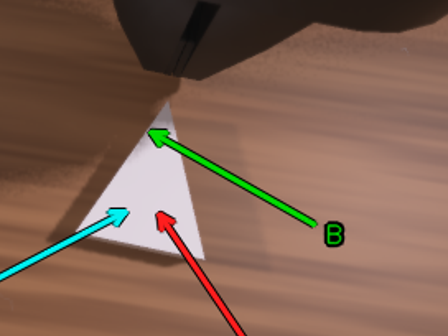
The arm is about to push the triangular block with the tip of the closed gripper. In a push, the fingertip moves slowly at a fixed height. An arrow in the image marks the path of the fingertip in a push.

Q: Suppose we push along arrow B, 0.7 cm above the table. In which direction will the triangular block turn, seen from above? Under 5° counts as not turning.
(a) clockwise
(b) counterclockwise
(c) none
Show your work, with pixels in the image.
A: The push goes from [313, 224] to [151, 132].
In the image, it goes mostly left.
The center of mass is at [146, 199].
The push's line passes above the center of mass.
Pushing left, above the center of mass, turns it counterclockwise.
Answer: b
